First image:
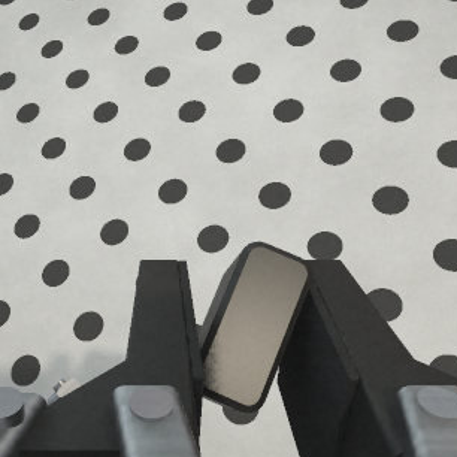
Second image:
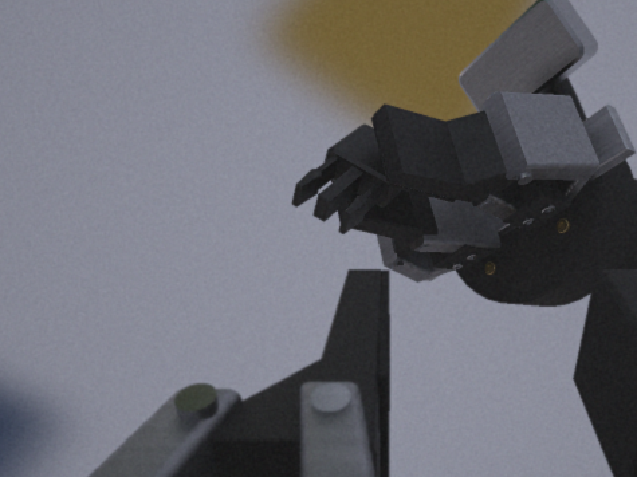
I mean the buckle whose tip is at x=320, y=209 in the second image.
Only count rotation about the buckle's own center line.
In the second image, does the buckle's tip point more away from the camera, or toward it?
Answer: Toward

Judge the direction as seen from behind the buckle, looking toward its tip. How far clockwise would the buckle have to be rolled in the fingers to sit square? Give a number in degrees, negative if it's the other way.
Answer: -24

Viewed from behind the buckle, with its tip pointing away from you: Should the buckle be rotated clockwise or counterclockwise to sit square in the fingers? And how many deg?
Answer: 24° counterclockwise

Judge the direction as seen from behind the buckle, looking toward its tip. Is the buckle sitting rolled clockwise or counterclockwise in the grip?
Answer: Clockwise

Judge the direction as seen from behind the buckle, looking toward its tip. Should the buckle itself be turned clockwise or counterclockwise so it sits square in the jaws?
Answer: Counterclockwise
